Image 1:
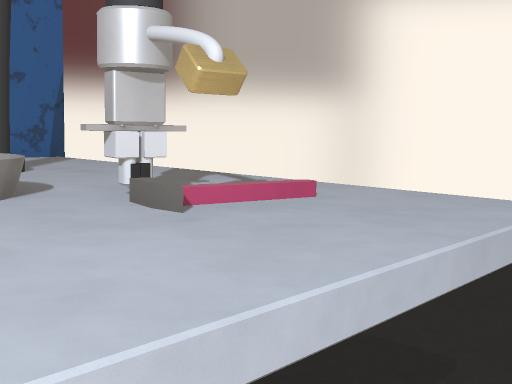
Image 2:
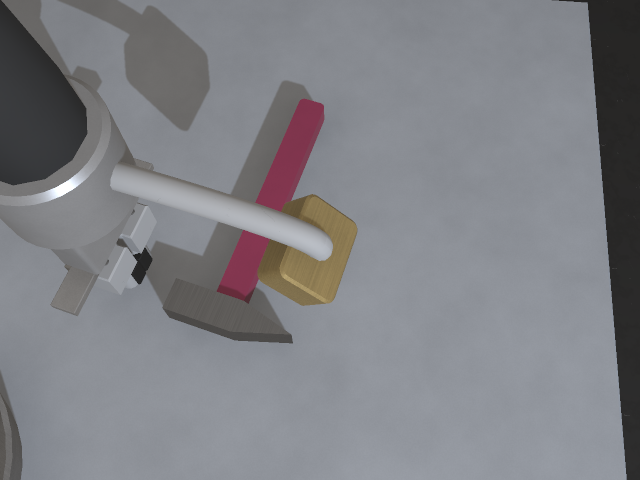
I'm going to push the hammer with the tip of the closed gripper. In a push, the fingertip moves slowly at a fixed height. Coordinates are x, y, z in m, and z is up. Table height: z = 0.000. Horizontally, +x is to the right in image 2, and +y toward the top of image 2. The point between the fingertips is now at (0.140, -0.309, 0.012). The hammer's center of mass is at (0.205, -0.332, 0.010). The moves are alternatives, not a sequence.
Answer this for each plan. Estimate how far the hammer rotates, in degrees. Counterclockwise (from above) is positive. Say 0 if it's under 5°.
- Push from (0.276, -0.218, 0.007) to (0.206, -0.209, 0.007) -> 29
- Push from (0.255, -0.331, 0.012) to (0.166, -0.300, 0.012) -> 68
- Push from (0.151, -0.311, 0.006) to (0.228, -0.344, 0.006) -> 17
